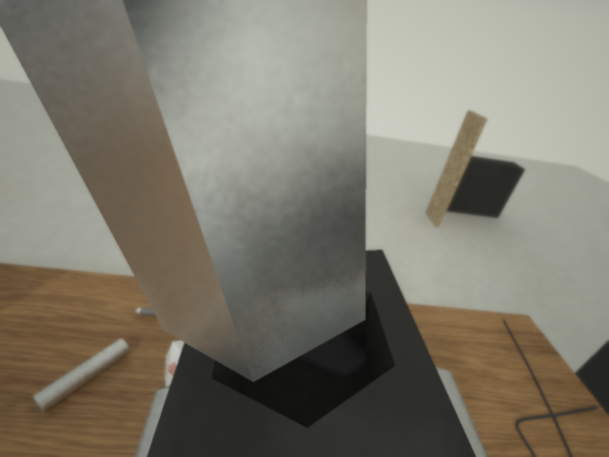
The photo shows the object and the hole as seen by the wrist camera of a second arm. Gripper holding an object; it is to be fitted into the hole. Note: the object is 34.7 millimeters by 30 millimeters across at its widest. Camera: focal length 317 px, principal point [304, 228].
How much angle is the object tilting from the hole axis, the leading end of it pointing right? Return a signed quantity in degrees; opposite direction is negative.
4.2

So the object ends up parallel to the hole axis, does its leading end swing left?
Yes

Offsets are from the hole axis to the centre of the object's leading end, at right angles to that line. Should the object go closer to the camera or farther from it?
Closer

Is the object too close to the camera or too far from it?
Too far

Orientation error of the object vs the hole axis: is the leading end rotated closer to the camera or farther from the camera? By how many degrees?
1.7° farther

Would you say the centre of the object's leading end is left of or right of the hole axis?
Left

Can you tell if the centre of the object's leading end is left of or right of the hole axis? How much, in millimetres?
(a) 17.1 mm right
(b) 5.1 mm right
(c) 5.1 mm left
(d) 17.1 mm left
c

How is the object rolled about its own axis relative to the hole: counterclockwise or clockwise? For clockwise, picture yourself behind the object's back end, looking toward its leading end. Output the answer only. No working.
Clockwise

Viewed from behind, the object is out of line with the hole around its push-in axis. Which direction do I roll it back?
Counterclockwise

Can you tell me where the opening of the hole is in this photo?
[301, 329]

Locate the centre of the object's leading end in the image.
[268, 283]

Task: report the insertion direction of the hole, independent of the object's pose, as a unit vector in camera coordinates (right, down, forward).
[0.03, 0.85, 0.52]

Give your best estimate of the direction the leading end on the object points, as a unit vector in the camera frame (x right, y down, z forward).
[0.10, 0.83, 0.55]

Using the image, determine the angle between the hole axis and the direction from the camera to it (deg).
40.7

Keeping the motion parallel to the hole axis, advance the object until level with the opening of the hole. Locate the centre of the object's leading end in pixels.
[274, 330]

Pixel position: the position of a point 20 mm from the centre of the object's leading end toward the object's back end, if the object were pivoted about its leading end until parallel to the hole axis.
[255, 172]
